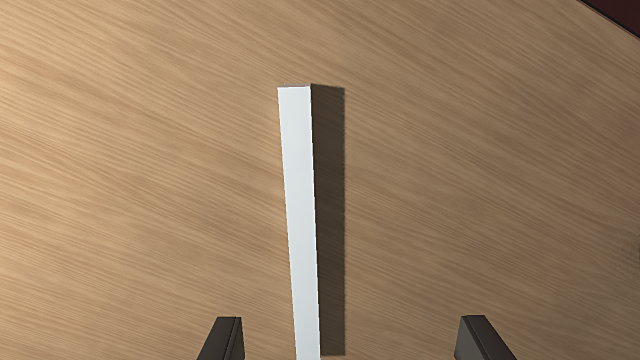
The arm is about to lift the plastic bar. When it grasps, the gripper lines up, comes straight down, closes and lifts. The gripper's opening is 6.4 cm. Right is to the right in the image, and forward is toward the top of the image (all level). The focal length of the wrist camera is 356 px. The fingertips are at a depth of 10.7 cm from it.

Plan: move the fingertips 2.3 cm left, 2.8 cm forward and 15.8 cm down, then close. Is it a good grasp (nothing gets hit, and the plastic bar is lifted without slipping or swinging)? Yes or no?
Yes

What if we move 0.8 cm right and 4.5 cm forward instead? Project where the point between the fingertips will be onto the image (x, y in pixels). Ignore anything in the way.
[386, 199]

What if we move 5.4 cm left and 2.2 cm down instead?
[194, 289]

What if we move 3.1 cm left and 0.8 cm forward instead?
[245, 316]

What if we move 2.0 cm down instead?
[345, 291]
